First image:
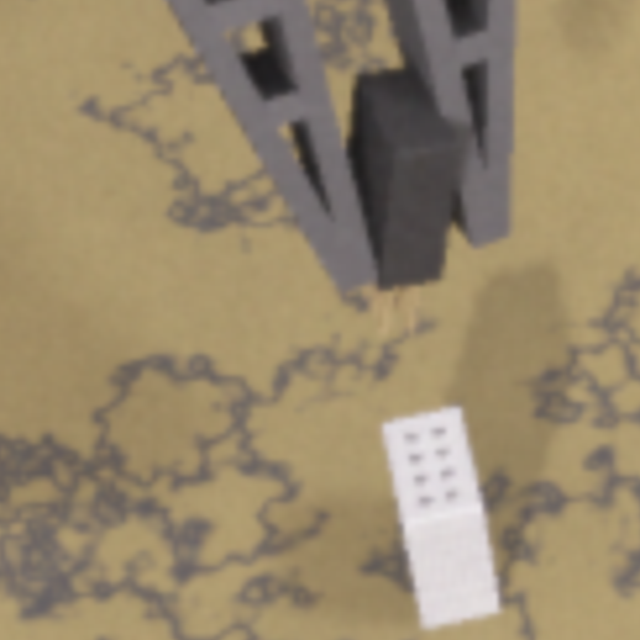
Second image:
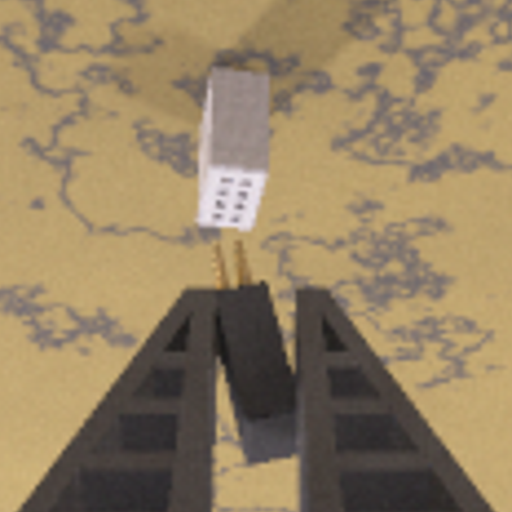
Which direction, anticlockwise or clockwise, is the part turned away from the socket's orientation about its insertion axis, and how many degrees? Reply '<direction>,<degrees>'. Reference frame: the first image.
anticlockwise,10

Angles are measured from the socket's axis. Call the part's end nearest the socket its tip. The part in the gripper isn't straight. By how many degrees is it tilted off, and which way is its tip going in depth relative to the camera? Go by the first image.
3°, tip toward the camera

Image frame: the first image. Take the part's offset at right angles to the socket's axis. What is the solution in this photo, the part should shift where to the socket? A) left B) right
B

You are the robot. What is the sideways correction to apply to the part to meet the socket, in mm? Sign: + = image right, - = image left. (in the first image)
+1.5 mm

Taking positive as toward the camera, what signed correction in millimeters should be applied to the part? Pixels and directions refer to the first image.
+7.6 mm

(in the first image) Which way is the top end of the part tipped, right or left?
It's tipped right.

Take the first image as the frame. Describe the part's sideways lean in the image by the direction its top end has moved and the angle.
Right, 13°
